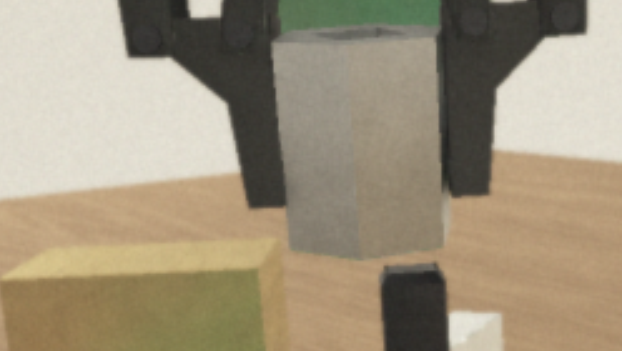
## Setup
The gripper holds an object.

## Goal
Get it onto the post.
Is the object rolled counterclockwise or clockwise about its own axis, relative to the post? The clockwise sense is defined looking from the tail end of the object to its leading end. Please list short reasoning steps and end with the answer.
Across its leading end, its midline runs from (294, 250) to (445, 227)
Matched to the post, that would run from (289, 242) to (453, 233)
So it's rolled about 22° counterclockwise
Final answer: counterclockwise
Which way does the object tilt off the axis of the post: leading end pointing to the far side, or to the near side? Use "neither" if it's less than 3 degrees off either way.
far side
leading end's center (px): (372, 238)
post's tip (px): (411, 268)
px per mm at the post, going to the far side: 0.9
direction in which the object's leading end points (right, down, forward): [0.04, 0.91, 0.40]
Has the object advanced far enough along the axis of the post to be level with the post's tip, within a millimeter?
no
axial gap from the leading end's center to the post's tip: 9.0 mm
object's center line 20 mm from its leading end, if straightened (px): (364, 123)
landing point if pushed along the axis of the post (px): (375, 288)
